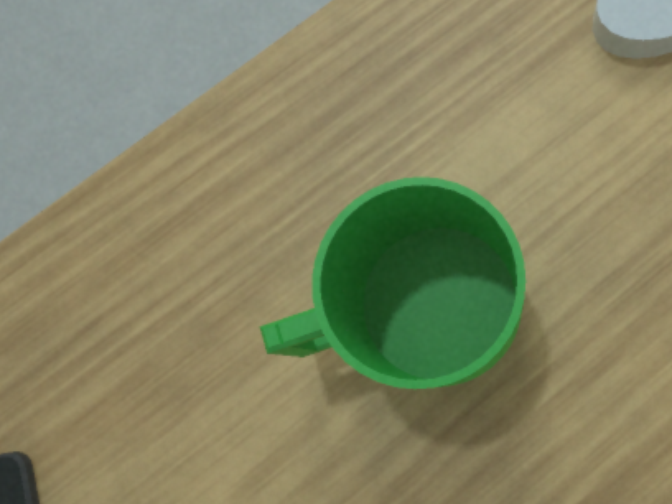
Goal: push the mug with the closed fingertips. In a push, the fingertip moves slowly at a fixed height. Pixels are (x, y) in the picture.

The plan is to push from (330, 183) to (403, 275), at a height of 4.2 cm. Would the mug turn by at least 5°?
No.

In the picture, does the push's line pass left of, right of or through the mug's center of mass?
Through it

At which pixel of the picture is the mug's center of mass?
(421, 299)
